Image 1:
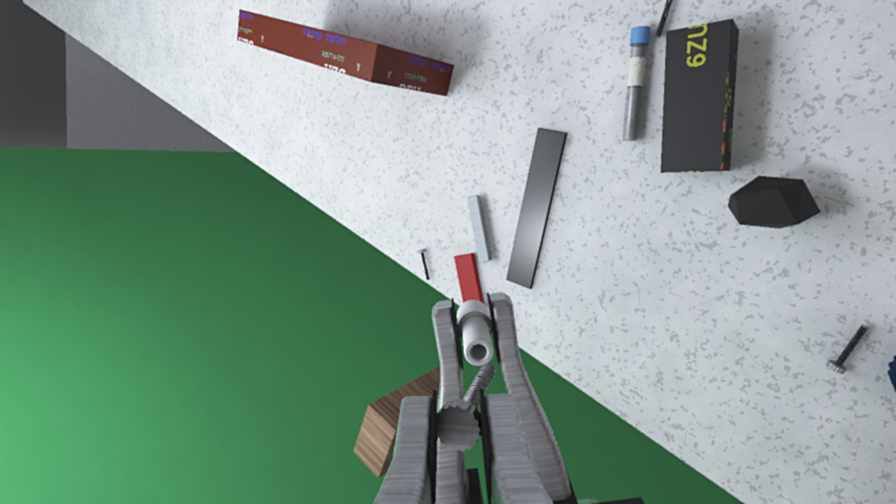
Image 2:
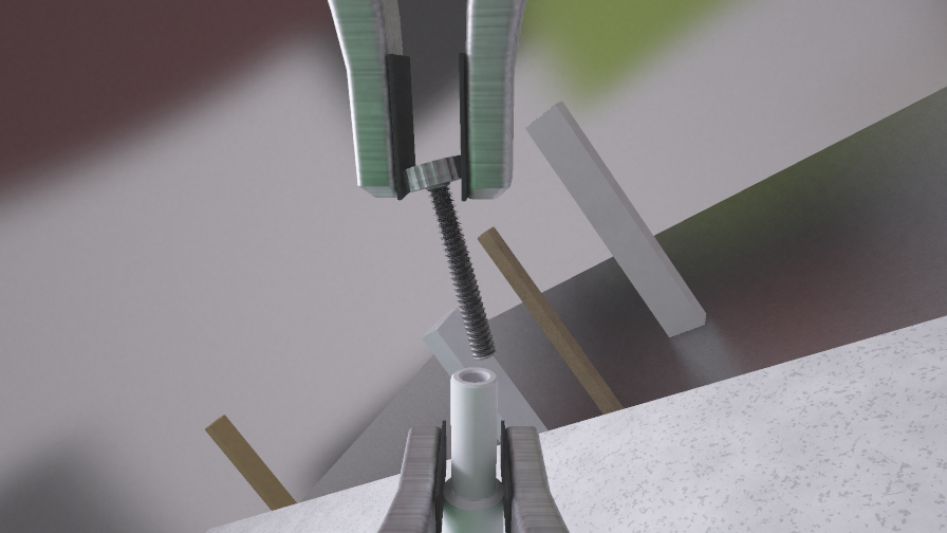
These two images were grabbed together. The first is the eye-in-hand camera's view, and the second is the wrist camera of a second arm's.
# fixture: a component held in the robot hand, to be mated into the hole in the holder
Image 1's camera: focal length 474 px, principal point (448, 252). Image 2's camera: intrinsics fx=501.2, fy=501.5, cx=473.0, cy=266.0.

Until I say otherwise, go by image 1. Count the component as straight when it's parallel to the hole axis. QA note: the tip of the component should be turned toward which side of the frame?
Left
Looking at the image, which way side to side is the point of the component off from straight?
Right
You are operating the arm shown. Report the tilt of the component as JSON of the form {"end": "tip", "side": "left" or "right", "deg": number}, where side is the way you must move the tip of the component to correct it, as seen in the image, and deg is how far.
{"end": "tip", "side": "left", "deg": 16}
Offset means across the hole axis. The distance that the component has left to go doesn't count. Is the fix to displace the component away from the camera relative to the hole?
No
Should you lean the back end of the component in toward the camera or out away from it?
away
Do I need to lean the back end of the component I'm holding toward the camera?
No.
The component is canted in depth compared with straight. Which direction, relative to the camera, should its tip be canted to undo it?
Toward the camera
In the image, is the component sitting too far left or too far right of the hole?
Right
